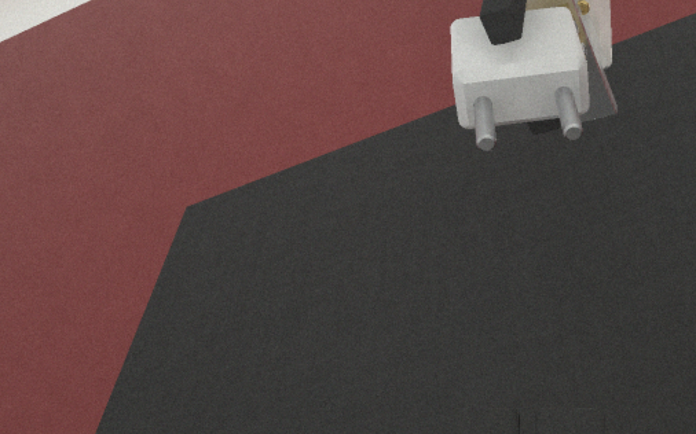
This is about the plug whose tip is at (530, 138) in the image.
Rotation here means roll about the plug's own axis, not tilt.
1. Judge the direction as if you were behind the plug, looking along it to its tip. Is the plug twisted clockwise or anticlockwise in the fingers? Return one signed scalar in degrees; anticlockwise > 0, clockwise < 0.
15.4

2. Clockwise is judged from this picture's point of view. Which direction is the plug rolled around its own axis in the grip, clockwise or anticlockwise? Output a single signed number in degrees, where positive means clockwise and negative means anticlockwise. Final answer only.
15.4
